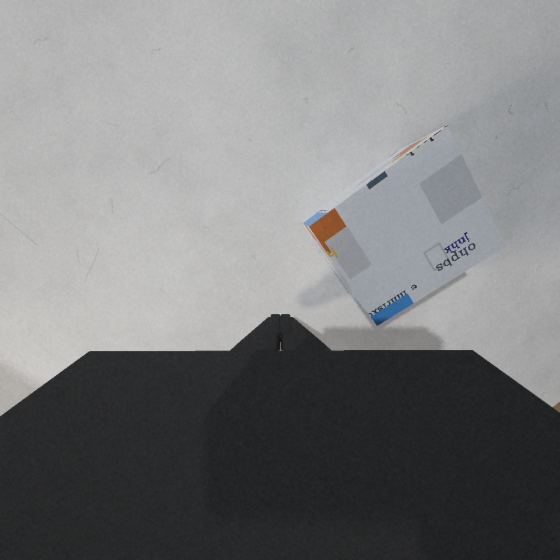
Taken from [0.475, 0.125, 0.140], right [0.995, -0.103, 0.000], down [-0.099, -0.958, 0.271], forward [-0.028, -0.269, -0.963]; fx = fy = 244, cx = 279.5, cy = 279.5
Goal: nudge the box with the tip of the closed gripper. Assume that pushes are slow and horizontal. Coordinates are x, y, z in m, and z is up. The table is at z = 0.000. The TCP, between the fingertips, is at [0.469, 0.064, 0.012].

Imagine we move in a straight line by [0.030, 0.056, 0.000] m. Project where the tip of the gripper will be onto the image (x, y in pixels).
[328, 215]

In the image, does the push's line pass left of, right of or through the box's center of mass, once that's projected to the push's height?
Left of it

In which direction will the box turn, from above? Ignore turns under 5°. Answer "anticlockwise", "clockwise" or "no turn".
clockwise
